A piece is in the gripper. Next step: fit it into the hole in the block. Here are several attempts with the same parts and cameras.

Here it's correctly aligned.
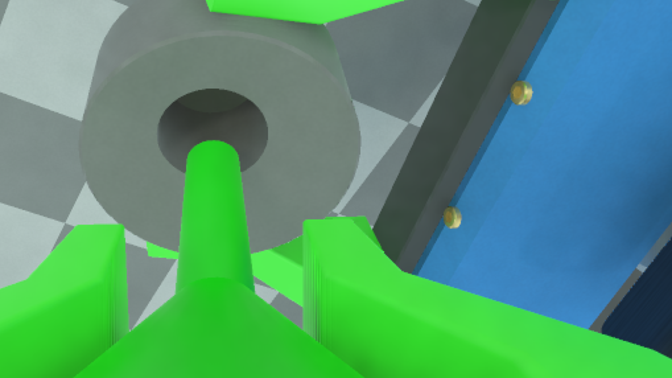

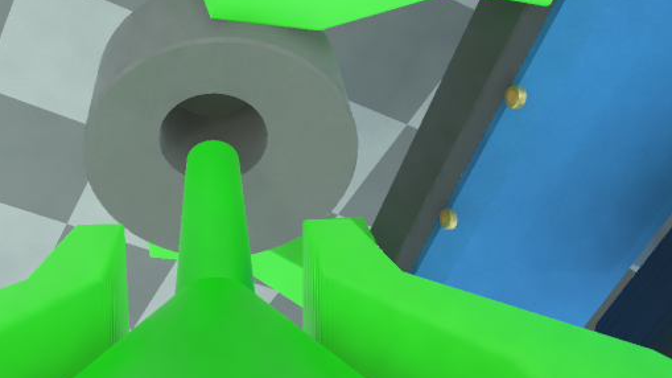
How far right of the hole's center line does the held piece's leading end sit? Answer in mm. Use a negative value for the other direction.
0
